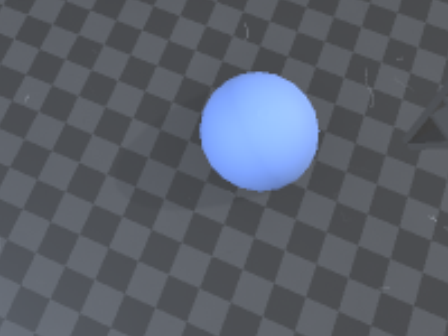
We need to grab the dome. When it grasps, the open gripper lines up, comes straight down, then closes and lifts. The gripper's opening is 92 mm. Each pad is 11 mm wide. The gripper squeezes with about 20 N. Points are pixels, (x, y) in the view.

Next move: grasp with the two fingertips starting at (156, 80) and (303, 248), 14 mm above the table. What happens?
It slips out as the fingers close.
